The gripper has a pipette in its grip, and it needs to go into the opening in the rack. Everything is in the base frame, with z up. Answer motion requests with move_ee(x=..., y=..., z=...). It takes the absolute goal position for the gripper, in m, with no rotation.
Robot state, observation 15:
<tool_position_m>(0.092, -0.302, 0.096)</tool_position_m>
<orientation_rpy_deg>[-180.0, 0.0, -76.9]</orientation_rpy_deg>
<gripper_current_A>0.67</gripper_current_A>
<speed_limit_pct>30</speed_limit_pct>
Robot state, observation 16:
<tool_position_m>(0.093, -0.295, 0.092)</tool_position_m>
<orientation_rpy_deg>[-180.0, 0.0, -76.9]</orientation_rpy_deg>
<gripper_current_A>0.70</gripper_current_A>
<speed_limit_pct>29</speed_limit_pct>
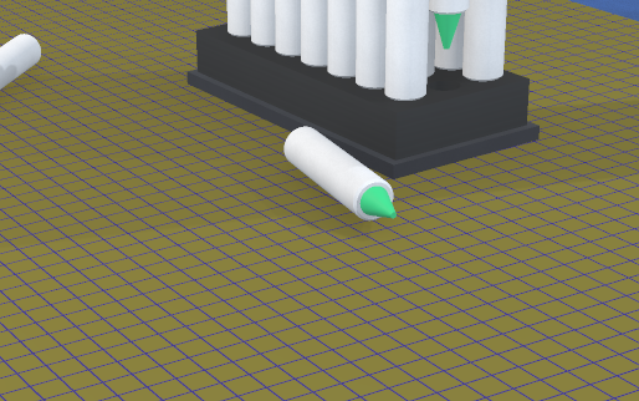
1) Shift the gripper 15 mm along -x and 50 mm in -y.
move_ee(x=0.078, y=-0.345, z=0.092)

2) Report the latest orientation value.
[-180.0, 0.0, -76.9]
